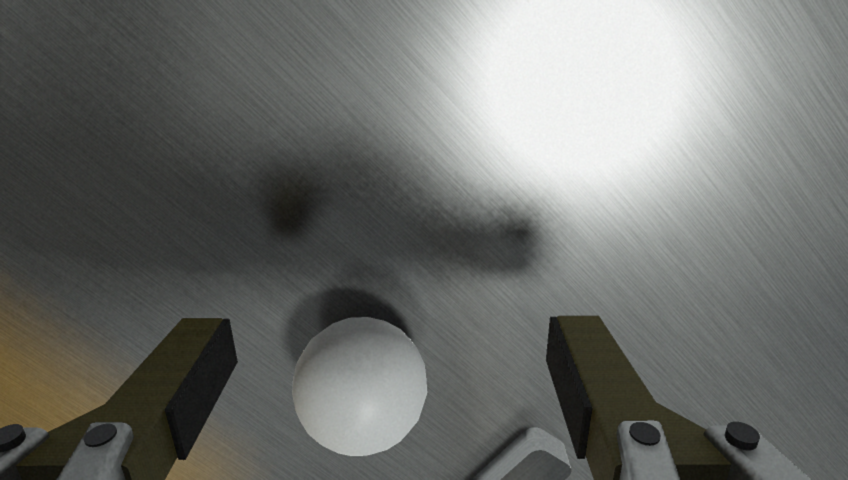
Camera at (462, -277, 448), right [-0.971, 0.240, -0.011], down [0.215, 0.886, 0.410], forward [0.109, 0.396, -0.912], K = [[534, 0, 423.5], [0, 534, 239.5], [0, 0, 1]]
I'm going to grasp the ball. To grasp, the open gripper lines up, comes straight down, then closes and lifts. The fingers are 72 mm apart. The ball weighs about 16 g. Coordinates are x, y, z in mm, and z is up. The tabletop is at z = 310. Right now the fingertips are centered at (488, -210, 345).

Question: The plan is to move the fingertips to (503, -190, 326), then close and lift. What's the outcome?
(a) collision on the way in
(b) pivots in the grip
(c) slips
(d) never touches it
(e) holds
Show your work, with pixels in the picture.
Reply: Open fingertips: (236, 370) and (492, 368)
Their height above the table: 16 mm
Way in: clear.
The fingers overlap it by 21 mm from their tips.
Width at the pads: 36 mm
Once gripped, the pads press on it head-on.
Weight: about 16 g
Center of mass: (360, 384), 3 mm horizontally from the middle of where it's gripped
The pads can hold that.
Answer: e
